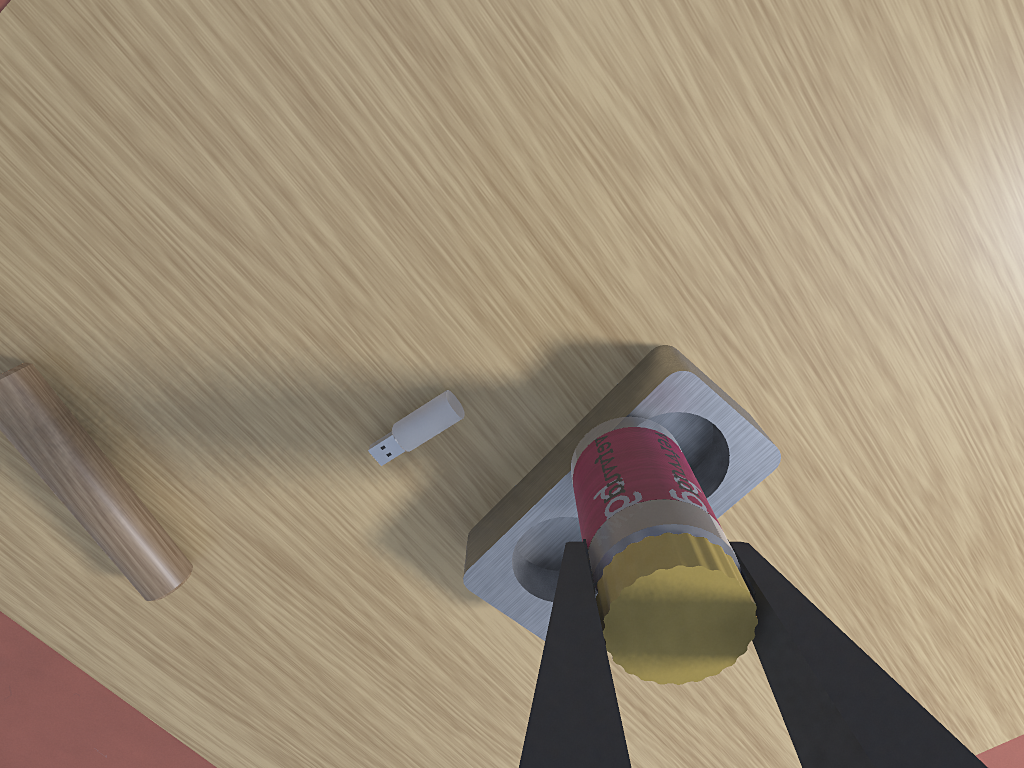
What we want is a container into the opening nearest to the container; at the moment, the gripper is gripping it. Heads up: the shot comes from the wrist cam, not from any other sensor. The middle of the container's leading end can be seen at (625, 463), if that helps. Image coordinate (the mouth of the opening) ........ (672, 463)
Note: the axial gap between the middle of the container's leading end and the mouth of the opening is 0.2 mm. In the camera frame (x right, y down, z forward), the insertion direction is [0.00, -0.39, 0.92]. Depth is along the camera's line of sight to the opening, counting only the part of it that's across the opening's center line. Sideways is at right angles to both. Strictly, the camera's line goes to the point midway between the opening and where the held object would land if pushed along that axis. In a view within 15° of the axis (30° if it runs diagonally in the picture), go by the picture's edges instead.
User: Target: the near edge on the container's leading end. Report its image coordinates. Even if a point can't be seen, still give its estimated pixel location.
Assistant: (608, 423)
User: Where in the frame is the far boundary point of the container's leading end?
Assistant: (641, 501)
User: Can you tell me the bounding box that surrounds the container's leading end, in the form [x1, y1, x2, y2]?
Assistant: [576, 419, 674, 505]
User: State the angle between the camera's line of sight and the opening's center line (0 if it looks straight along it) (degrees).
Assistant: 33
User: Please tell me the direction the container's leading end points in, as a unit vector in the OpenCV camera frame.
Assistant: [0.00, -0.39, 0.92]
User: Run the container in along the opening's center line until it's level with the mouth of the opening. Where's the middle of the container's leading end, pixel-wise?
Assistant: (625, 463)
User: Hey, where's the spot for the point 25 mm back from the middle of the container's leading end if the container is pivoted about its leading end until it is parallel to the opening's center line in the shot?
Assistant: (638, 504)
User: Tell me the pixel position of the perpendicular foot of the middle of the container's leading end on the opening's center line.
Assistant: (672, 463)
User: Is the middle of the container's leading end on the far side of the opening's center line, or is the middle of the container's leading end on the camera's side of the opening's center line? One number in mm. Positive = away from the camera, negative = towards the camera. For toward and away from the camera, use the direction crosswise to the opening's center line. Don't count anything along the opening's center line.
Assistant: -6.5
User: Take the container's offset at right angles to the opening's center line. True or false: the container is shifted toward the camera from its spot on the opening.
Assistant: True
